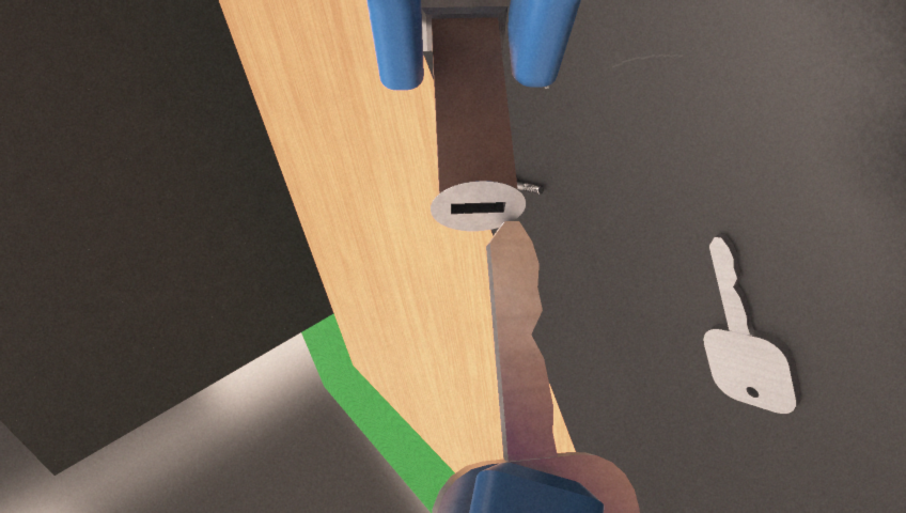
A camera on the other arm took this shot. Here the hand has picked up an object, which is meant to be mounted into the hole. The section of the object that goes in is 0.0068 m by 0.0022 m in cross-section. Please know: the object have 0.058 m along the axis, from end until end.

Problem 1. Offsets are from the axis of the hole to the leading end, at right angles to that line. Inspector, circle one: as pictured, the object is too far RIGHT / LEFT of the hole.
Right

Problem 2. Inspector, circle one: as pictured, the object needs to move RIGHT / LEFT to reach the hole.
Left

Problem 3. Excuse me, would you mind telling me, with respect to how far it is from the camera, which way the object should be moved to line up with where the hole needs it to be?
Nearer the camera

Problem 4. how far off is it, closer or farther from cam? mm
farther, 4.2 mm

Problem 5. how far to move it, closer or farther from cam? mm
closer, 4.2 mm

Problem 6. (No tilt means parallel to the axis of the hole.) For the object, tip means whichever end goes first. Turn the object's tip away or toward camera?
away

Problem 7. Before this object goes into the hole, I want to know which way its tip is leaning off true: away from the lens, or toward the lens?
Toward the lens
